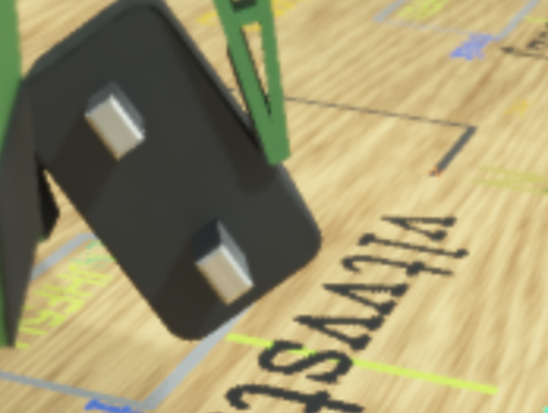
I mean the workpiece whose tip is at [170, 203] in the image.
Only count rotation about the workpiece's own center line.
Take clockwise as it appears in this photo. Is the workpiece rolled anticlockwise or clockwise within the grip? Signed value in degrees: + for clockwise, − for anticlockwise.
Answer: -17
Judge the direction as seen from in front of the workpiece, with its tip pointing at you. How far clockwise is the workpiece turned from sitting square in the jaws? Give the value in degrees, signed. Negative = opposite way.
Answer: -17
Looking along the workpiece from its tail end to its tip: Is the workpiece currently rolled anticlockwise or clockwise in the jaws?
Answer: clockwise
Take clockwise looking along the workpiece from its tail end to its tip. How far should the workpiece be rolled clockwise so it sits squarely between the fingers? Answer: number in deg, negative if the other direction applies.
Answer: -17
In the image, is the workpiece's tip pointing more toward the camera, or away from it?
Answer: toward
